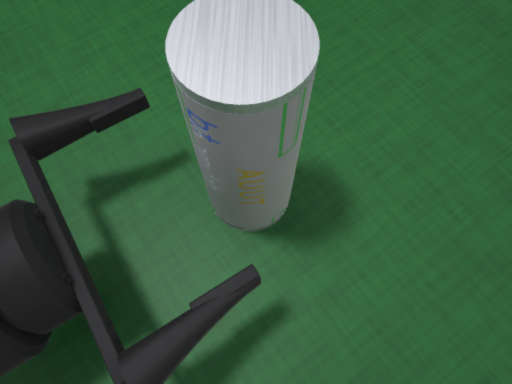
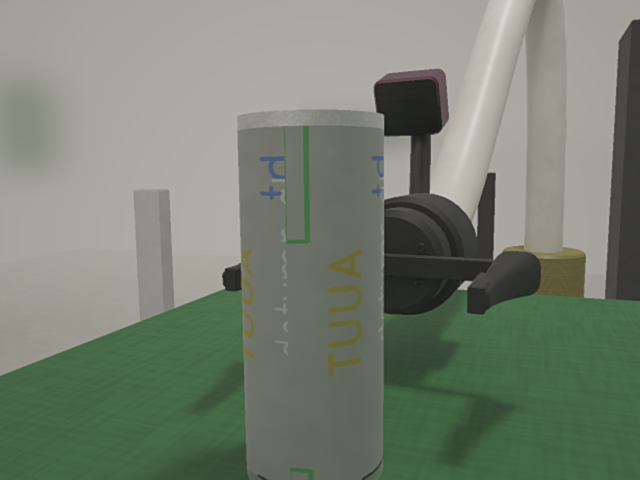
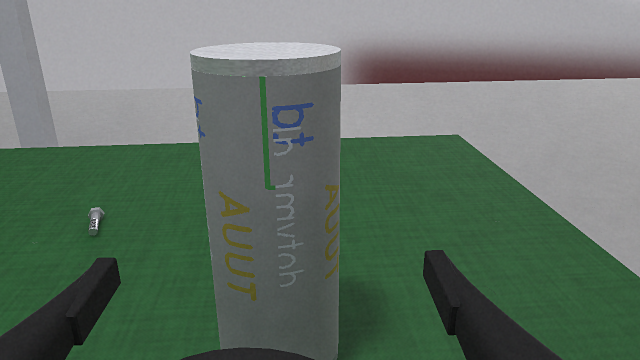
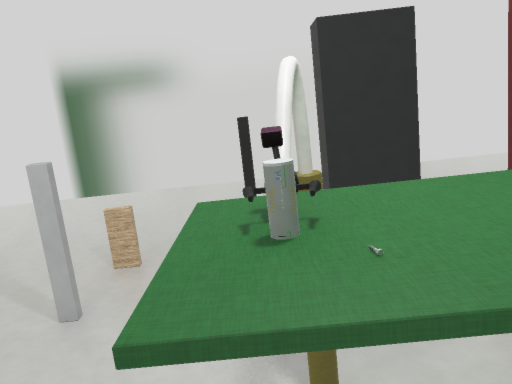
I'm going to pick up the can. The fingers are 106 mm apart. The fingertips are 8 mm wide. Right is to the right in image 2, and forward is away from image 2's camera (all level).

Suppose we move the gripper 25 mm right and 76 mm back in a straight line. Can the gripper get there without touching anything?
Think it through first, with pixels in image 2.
Path of the gripper's tip: (341, 289) to (435, 343)
Height above the table: 64 mm to 64 mm
After 42 mm, a finger hits the can at (255, 309).
Answer: No
